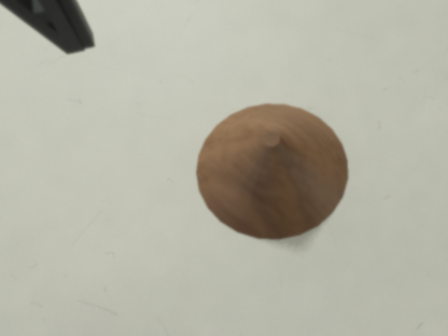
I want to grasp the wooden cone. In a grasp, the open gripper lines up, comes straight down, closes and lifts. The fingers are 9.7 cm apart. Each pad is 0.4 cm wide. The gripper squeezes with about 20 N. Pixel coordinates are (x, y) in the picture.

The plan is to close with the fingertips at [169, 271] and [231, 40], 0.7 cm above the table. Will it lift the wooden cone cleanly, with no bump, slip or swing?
No
